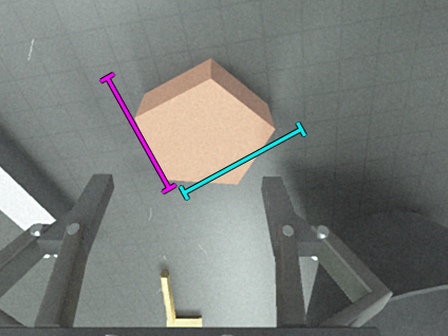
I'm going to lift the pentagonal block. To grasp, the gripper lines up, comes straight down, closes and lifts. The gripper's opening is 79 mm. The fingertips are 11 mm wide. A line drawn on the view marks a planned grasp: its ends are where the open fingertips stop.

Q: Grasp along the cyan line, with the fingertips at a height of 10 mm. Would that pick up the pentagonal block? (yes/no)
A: no
